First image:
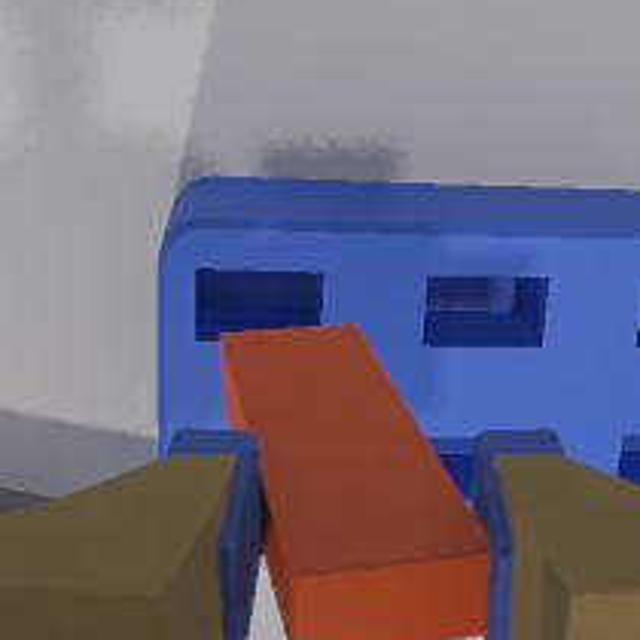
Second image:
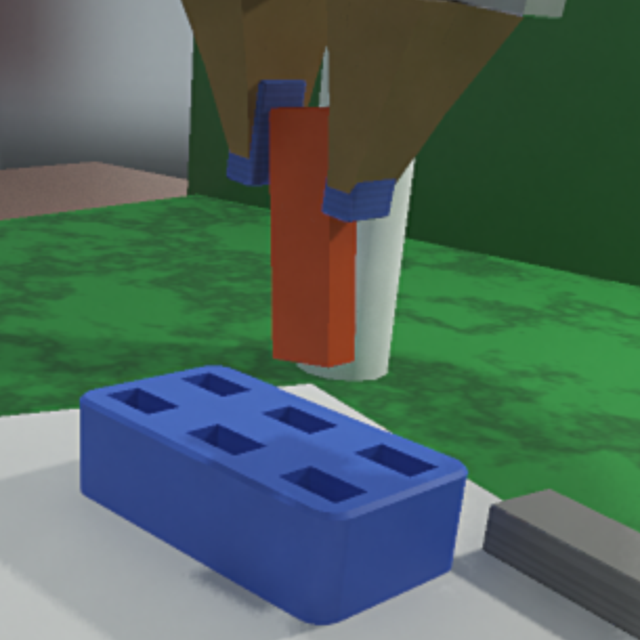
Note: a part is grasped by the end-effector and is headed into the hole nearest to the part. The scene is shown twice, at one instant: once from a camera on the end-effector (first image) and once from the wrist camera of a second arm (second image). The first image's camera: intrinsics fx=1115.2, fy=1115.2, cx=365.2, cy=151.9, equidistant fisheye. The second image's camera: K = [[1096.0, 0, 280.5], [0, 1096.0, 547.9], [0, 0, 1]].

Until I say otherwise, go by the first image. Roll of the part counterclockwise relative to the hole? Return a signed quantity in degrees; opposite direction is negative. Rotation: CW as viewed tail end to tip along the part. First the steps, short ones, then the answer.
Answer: Across its tip, its midline runs from [223, 366] to [352, 356]
Matched to the hole, that would run from [223, 363] to [351, 360]
So it's rolled about 3° counterclockwise
Final answer: 3
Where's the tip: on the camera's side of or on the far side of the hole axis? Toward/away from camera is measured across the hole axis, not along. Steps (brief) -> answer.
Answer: The first image: tip at [288, 361], hole at [258, 307]
The second image: tip at [313, 360], hole at [322, 484]
Let g be the gap along the axis, d the offset away from the first image's camera, and s the offset to the right in the first image
s ≈ 4.7 mm
In the first image it looks 8.7 mm out along the axis: 0.33 g + 0.94 d - 0.03 s = 8.7
In the second image it looks 35.6 mm out along the axis: 0.92 g + 0.31 d + 0.24 s = 35.6
Solving: g = 38.9 mm, d = -4.3 mm
Final answer: camera's side
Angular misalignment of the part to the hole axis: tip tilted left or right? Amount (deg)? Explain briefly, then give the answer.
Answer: Tip at [288, 361]
50 mm back along its center line: [355, 521]
If it were straight, that would be at [301, 521]
The difference has a component of 55.0 px right
At about 8.49 px/mm, that's 55.0 / 8.49 = 6.5 mm
Its tail end leans asin(6.5 / 50) = 7° that way, so its tip points left
Final answer: left, 7°
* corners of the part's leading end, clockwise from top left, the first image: [222, 334], [352, 324], [352, 387], [225, 398]
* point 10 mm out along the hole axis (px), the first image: [259, 325]
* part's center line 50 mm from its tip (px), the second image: [313, 179]
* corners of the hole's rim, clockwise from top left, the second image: [277, 476], [310, 465], [368, 491], [335, 503]
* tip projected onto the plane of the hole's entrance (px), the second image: [301, 482]
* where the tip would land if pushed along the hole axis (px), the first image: [282, 284]
